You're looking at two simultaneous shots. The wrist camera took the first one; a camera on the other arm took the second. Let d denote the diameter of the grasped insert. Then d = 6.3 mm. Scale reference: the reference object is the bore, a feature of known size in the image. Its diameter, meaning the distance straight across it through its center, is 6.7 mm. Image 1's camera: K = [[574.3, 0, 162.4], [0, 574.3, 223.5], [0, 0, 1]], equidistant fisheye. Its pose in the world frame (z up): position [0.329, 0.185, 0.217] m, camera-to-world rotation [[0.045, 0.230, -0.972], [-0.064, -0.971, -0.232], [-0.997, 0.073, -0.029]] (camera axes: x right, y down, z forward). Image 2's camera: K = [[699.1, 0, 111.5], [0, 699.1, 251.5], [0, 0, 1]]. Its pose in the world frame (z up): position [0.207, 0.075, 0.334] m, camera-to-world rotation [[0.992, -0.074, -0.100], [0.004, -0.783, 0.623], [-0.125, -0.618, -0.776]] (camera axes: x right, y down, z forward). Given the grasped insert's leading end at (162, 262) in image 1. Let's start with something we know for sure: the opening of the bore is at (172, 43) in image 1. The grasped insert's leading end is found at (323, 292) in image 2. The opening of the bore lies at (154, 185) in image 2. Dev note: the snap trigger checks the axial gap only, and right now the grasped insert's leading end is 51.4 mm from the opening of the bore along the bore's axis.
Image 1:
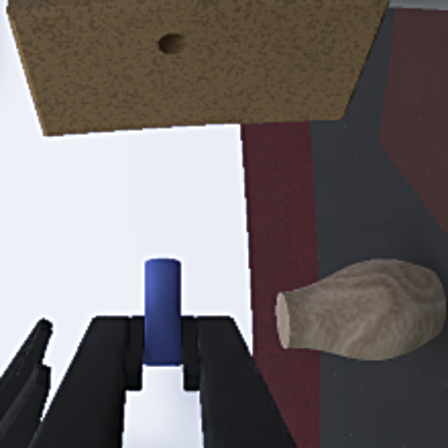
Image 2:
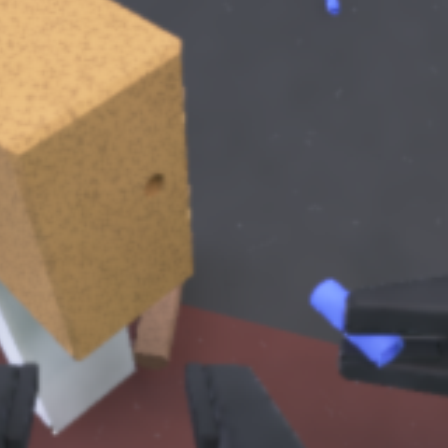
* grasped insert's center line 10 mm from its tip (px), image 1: (162, 319)
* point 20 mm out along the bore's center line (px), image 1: (181, 115)
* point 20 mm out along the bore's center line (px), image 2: (211, 229)
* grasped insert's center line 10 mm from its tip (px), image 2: (359, 325)
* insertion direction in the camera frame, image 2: [-0.63, -0.55, 0.54]
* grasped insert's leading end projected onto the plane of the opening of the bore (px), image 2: (152, 167)
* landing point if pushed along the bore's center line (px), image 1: (144, 44)
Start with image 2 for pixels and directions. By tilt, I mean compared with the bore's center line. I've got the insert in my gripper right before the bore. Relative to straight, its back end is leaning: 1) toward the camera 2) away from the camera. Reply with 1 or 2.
1
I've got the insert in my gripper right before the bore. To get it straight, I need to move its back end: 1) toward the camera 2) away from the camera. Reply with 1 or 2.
2
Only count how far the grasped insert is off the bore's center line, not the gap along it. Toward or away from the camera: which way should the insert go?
Away from the camera
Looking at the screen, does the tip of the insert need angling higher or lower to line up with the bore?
Lower
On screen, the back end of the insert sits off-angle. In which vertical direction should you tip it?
Up
